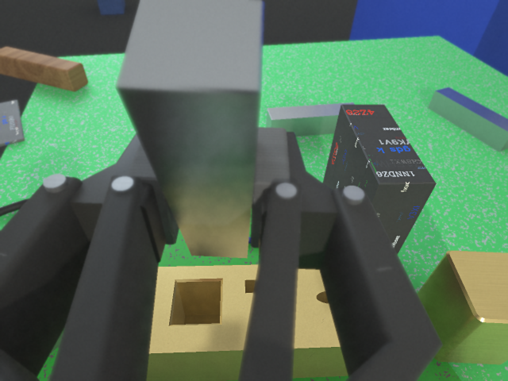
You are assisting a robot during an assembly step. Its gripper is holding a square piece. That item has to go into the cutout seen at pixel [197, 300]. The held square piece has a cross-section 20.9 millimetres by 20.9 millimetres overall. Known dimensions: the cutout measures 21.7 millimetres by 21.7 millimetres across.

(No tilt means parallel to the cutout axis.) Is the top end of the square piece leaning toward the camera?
Yes
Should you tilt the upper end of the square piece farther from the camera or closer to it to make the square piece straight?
farther
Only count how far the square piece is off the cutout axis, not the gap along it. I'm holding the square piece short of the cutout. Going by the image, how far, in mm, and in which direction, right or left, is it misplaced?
13.4 mm, right
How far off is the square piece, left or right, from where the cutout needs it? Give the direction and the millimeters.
13.4 mm right
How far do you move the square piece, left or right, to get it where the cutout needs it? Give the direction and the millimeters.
13.4 mm left
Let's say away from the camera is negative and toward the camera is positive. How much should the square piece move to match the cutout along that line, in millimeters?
+2.3 mm
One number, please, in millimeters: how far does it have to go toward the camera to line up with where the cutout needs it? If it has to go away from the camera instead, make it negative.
+2.3 mm
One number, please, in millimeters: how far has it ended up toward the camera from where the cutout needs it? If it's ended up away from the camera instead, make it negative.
-2.3 mm
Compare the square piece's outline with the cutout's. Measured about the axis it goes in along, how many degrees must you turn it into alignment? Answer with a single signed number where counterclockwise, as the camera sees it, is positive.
+4 degrees
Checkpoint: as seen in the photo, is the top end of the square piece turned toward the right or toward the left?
left
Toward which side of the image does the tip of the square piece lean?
Right
